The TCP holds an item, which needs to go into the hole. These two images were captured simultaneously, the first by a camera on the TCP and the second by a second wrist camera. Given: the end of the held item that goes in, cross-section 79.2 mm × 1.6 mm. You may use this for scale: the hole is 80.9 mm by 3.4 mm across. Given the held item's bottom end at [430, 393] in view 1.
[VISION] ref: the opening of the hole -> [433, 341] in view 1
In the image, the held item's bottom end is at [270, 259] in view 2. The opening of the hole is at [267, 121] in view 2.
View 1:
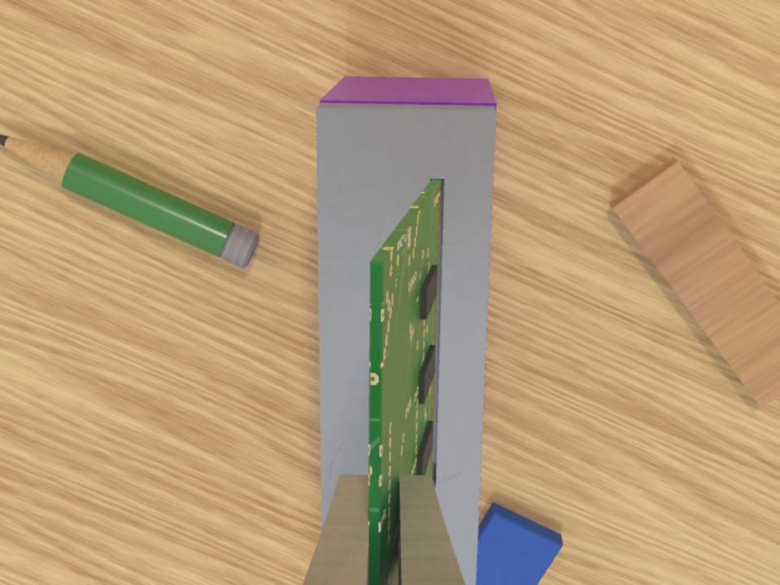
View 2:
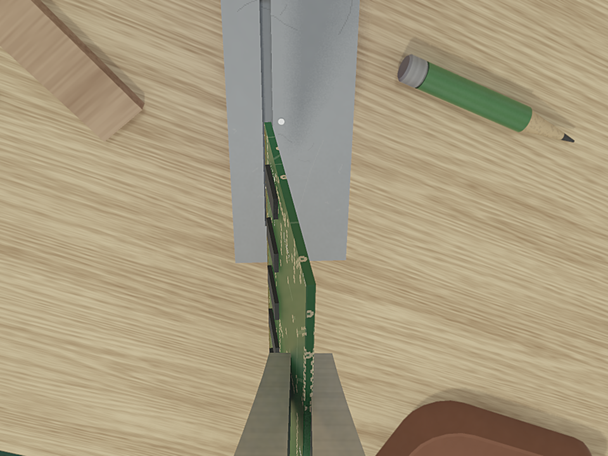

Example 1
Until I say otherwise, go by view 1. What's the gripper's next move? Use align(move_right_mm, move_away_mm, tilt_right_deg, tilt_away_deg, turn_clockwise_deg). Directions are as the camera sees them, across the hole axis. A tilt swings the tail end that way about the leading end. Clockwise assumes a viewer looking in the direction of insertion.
align(-0.1, 12.6, 6, 2, 0)

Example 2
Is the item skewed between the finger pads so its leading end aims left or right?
Right

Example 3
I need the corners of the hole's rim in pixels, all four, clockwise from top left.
[429, 179], [444, 179], [435, 487], [422, 486]

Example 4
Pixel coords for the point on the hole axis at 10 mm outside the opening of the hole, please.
[432, 356]

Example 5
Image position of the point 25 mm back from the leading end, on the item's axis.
[411, 451]

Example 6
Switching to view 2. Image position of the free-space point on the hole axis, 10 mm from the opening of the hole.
[267, 134]

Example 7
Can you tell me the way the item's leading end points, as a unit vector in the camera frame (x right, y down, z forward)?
[-0.16, -0.56, 0.81]

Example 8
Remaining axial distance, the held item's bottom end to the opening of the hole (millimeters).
60 mm

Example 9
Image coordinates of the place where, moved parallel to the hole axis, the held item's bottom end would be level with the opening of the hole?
[266, 156]

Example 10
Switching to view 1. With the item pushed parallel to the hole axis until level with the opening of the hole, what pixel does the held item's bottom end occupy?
[436, 292]

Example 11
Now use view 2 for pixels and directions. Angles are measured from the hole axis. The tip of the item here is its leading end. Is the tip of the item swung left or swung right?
It's swung left.
